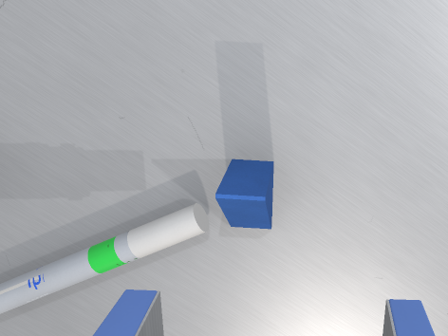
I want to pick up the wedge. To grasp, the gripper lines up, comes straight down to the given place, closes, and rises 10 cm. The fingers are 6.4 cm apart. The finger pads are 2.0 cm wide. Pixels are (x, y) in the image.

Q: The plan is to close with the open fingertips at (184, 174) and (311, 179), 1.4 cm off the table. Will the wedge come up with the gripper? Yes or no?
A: Yes
